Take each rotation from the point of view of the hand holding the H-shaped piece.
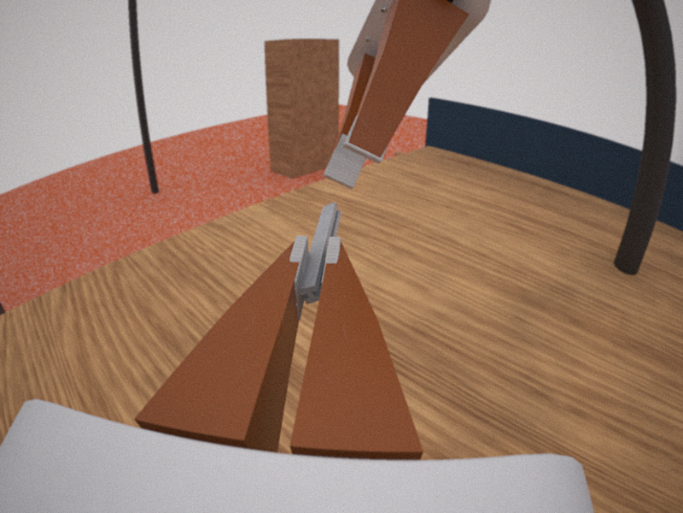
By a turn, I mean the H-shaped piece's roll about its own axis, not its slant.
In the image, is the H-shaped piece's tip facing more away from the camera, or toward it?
Away
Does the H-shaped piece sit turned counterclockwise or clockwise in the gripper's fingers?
Counterclockwise
